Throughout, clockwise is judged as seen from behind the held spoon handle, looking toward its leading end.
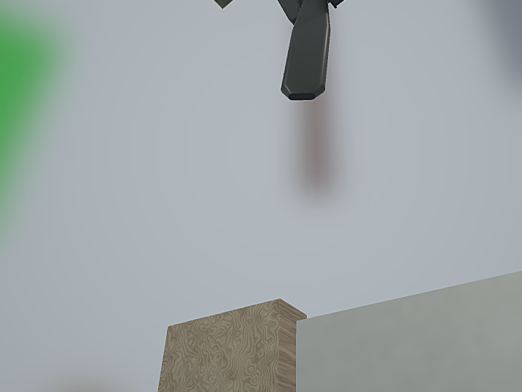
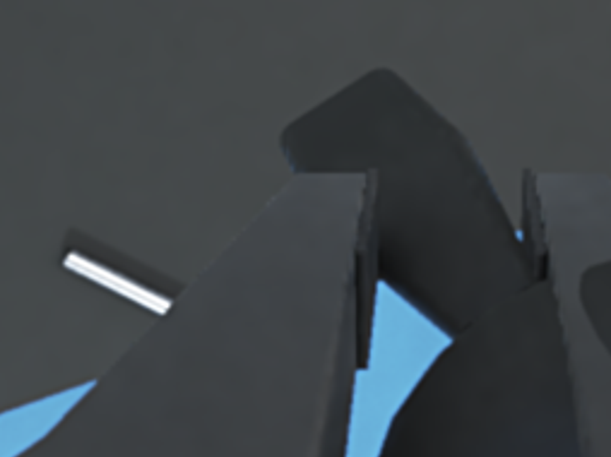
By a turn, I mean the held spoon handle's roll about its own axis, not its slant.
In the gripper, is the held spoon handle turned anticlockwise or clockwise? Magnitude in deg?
Anticlockwise, 31 degrees
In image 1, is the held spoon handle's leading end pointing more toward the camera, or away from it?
Toward
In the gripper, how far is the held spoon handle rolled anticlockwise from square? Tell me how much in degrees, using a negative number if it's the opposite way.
+31
